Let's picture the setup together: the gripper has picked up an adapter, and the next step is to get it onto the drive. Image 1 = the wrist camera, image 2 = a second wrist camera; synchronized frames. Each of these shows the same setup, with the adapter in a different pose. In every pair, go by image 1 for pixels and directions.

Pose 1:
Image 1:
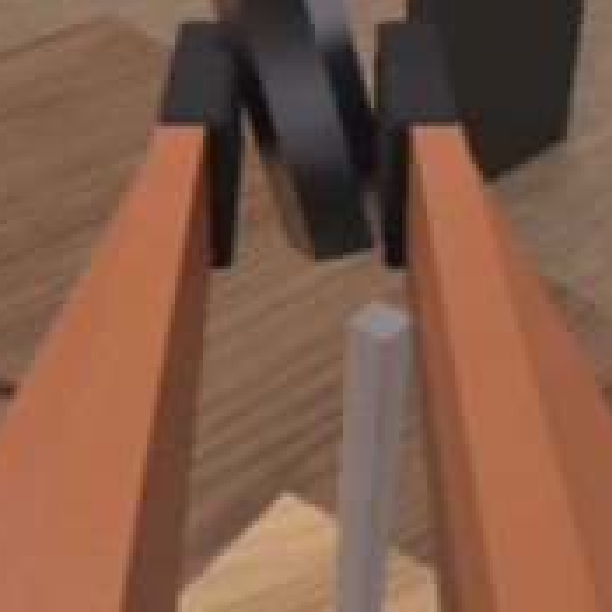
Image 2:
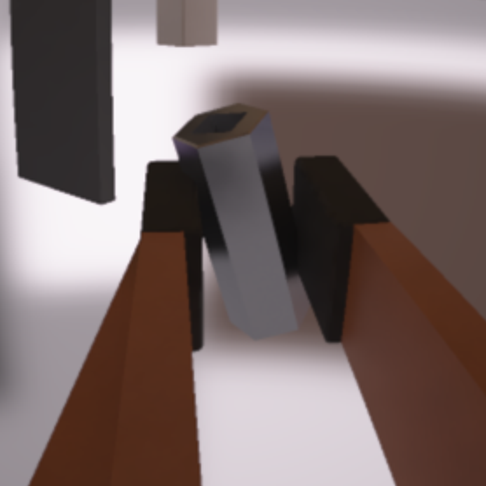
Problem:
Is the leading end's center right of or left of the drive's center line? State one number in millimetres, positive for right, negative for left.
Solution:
-5
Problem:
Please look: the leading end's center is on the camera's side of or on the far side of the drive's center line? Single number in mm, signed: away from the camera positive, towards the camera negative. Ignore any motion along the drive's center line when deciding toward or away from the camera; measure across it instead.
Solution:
+3
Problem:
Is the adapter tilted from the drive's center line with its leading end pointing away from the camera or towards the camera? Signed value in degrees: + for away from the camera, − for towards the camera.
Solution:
-8
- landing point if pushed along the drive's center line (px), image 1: (341,304)
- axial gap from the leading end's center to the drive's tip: 12 mm

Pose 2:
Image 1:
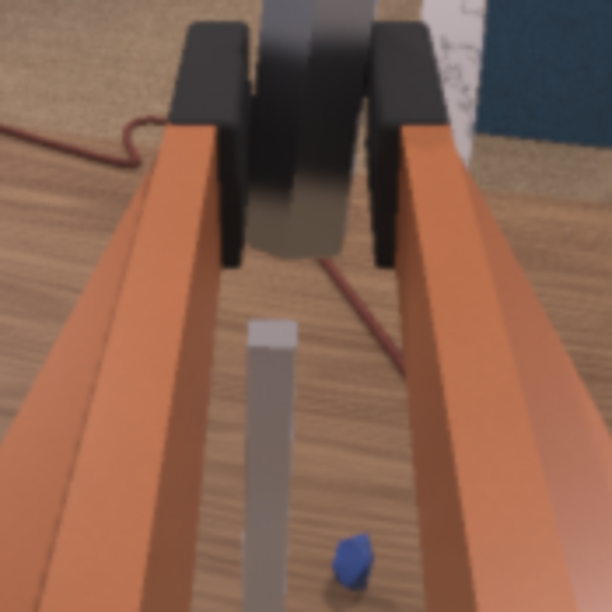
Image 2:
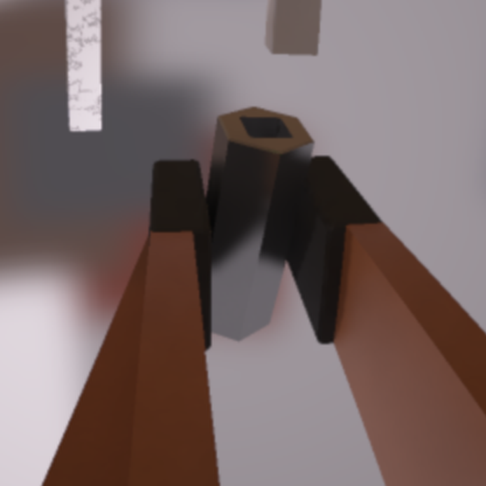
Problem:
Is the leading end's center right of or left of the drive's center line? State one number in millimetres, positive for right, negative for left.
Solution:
+2
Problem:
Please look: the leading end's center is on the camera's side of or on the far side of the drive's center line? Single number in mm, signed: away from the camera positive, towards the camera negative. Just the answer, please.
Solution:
+3
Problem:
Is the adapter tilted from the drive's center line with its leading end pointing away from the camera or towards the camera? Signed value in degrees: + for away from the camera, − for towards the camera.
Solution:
-7
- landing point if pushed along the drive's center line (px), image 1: (289,320)
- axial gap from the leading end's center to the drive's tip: 12 mm

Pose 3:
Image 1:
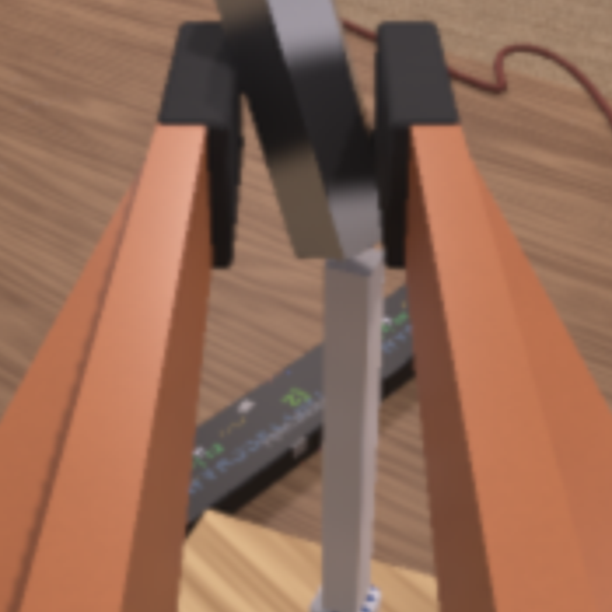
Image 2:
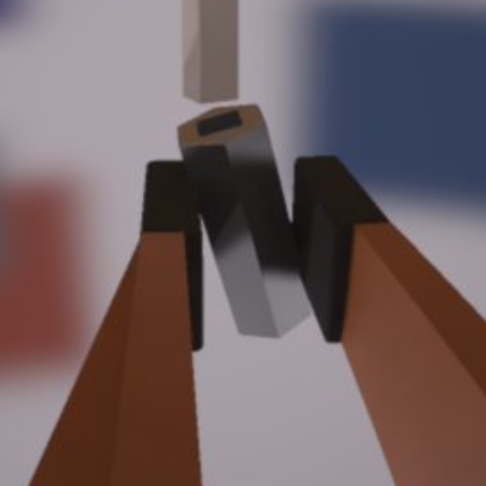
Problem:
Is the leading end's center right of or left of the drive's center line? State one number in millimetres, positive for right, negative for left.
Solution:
-1
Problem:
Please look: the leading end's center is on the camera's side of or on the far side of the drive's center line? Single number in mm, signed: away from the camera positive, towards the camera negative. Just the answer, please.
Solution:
0
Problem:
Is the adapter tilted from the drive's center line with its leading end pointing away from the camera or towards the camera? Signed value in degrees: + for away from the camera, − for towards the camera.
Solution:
-5
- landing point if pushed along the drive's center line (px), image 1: (345,258)
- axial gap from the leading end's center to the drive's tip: 4 mm
